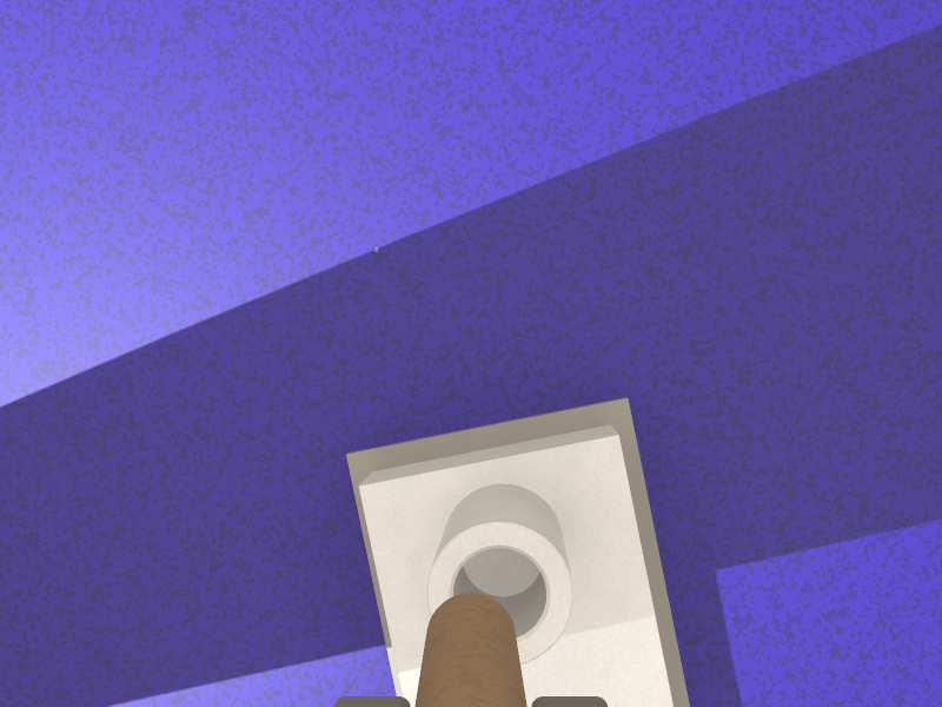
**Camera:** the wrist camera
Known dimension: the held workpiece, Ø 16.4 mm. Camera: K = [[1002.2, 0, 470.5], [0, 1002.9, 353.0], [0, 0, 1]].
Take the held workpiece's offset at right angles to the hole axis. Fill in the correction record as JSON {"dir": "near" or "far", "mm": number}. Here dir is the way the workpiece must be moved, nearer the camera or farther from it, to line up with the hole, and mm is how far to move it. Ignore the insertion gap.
{"dir": "near", "mm": 2.2}
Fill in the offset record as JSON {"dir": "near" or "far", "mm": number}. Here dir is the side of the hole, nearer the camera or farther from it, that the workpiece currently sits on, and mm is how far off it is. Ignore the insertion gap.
{"dir": "far", "mm": 2.2}
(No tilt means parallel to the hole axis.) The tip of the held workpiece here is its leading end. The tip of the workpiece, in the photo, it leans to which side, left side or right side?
left
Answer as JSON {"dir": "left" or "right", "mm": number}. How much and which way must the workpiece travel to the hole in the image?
{"dir": "right", "mm": 4.7}
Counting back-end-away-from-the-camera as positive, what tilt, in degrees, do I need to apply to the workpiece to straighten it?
2 degrees
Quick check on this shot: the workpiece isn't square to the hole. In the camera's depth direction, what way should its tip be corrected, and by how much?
Toward the camera, 2°
